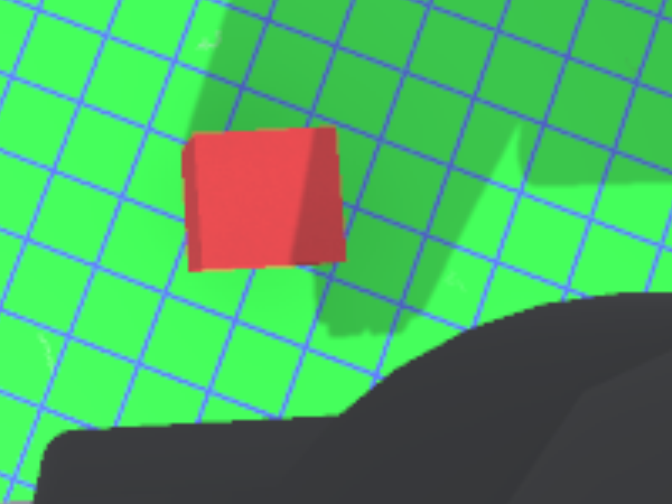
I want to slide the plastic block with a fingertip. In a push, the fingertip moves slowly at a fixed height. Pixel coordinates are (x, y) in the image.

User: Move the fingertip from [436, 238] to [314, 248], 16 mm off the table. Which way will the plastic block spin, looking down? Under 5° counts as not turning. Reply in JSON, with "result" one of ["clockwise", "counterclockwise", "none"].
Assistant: {"result": "clockwise"}
